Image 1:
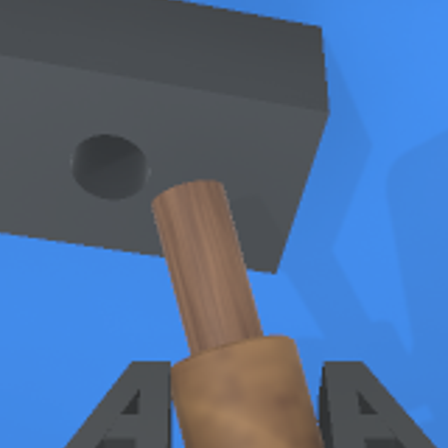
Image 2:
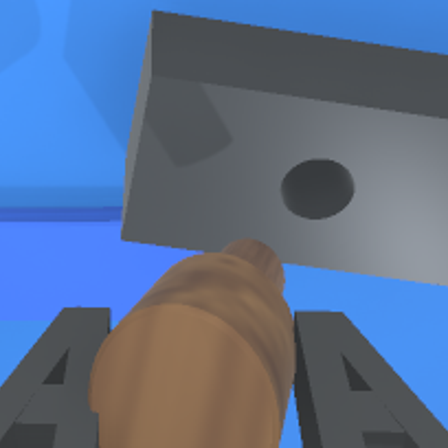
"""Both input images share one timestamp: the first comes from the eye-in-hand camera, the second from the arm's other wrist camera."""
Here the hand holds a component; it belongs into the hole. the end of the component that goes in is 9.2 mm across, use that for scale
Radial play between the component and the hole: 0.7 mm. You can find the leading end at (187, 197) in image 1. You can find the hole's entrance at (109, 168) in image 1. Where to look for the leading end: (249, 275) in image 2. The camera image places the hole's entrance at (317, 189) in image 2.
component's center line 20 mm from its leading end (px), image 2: (220, 331)
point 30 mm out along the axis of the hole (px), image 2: (379, 386)
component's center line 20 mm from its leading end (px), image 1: (228, 351)
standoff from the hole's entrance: 11 mm
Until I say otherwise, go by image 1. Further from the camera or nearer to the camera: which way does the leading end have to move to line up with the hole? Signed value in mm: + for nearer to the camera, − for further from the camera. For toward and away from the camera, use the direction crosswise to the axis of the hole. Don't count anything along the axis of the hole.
-6
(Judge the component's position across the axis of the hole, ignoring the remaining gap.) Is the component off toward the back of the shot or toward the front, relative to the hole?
Toward the front
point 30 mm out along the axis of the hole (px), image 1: (87, 333)
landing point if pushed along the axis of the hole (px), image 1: (190, 141)
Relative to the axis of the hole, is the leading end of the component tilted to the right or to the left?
left
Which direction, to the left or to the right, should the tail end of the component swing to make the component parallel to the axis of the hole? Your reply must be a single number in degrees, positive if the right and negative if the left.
-19
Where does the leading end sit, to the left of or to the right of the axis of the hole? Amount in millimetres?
10 mm right
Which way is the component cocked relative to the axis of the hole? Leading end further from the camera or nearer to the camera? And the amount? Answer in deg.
28° nearer
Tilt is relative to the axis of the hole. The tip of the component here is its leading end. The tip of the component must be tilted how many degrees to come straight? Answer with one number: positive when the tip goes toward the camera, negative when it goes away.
-28°
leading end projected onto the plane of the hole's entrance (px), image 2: (240, 215)
